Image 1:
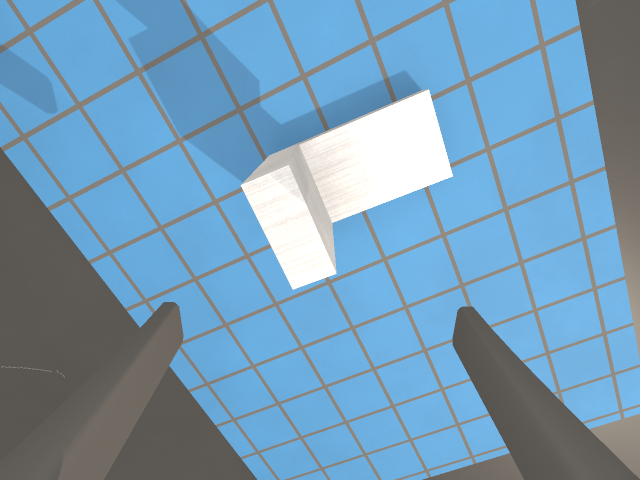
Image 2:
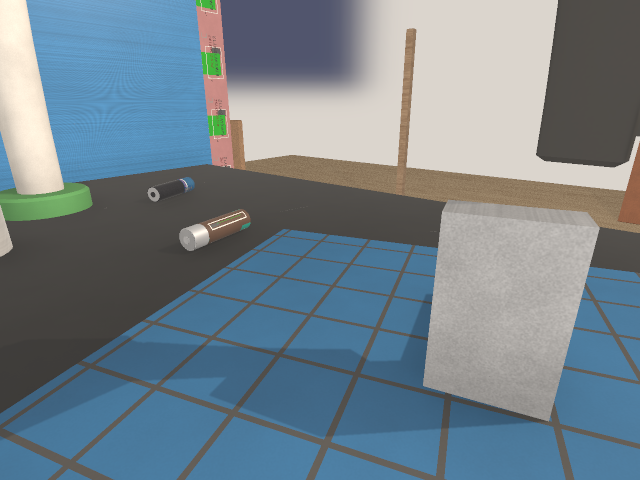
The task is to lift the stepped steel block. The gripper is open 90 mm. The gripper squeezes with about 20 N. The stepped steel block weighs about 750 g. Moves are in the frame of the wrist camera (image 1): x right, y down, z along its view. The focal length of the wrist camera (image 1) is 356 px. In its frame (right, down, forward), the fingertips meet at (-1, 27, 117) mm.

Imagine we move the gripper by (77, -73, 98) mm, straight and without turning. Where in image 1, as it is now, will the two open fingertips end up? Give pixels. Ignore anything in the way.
(371, 162) and (520, 164)

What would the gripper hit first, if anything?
The stepped steel block

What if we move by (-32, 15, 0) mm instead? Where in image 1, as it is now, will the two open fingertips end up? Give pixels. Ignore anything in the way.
(84, 368) and (357, 372)

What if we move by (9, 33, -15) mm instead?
(193, 450) and (507, 454)

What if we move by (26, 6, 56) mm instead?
(279, 306) and (464, 309)

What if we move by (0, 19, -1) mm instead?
(180, 381) and (455, 385)
